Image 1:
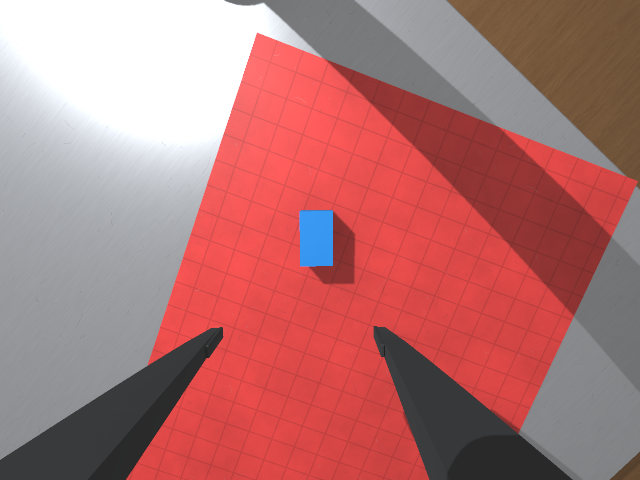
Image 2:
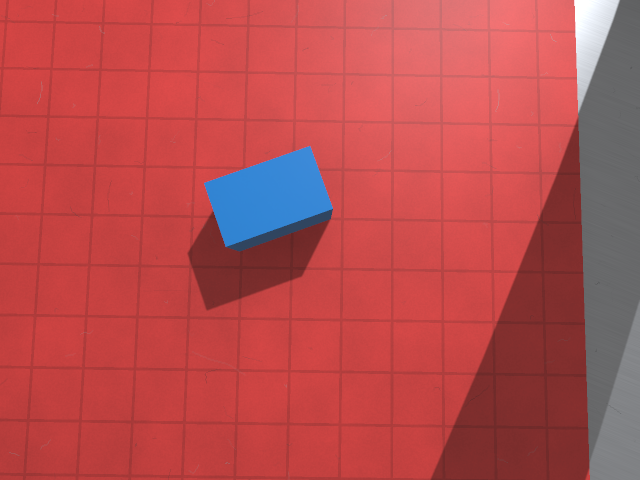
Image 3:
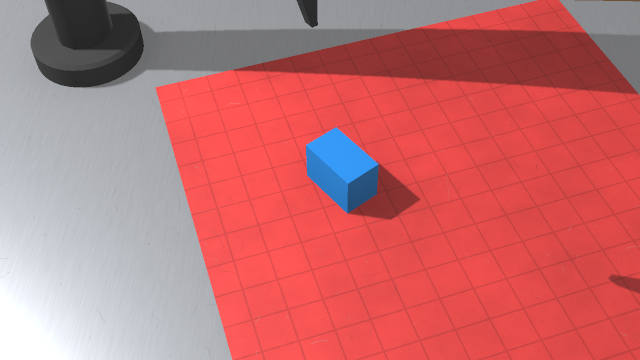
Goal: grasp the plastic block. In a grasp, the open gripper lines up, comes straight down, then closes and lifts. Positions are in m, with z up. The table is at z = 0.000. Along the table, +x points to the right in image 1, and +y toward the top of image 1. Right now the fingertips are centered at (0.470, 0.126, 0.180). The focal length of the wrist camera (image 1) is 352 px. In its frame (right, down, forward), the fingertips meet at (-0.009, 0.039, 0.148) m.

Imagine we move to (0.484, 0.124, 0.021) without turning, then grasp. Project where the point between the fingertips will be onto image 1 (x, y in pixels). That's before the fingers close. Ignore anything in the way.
(326, 265)

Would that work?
No
